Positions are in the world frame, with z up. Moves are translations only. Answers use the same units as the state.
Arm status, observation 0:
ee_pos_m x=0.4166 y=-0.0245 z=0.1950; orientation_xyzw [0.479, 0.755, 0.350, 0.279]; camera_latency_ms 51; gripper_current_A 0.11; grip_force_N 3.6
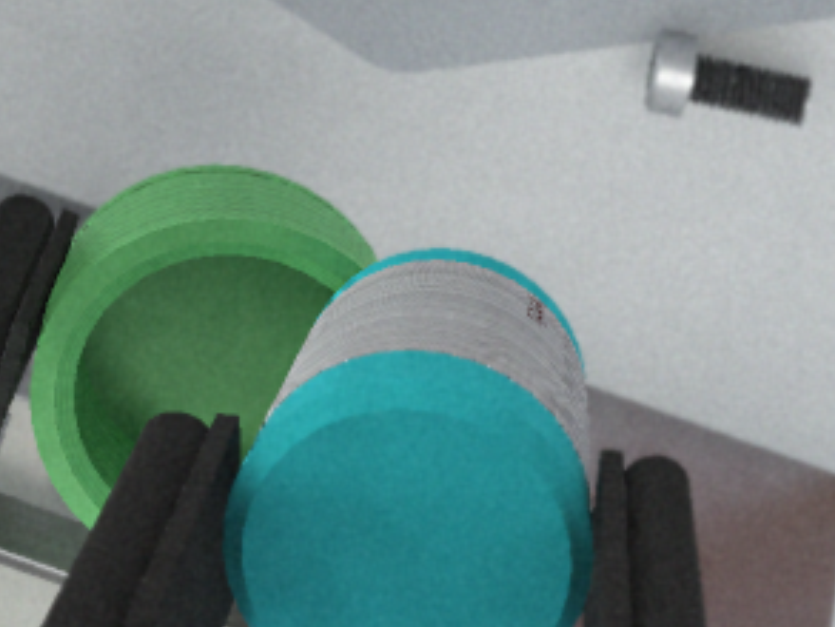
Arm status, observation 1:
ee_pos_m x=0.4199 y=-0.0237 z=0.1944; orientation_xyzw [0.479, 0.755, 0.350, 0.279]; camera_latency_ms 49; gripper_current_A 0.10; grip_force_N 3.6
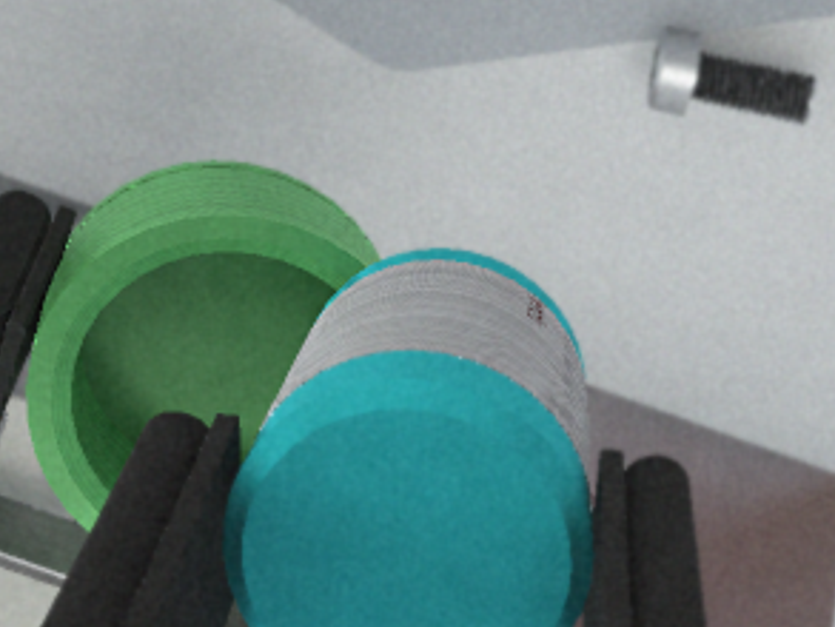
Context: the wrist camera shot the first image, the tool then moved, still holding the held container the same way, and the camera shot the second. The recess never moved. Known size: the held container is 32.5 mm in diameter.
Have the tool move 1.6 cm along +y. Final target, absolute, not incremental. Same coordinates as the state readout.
x=0.4199 y=-0.0077 z=0.1944
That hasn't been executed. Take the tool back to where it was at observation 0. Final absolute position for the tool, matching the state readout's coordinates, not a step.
x=0.4166 y=-0.0245 z=0.1950
